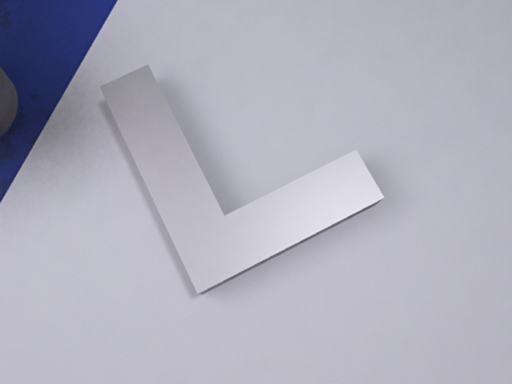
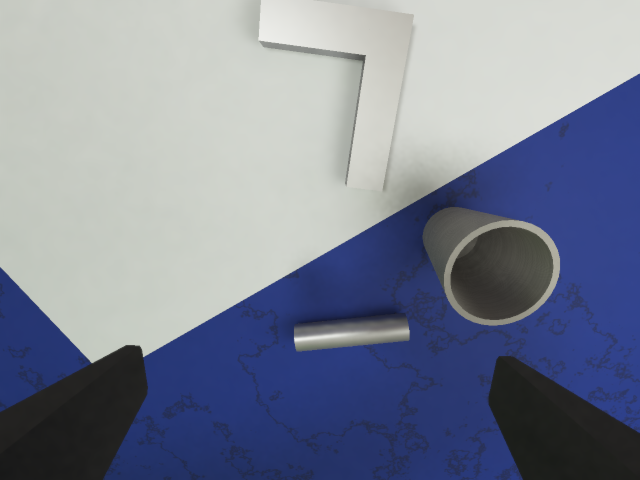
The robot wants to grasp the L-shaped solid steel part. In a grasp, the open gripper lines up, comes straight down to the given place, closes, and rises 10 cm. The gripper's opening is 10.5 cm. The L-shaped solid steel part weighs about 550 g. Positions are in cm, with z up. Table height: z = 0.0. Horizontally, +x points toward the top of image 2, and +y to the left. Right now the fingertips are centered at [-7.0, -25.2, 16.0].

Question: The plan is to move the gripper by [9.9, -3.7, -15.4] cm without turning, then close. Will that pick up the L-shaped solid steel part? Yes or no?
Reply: Yes

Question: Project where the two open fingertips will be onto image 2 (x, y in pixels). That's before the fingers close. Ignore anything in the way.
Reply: [298, 82] and [461, 86]

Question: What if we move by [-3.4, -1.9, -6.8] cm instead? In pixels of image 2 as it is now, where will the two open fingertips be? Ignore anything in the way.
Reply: [255, 337] and [457, 343]
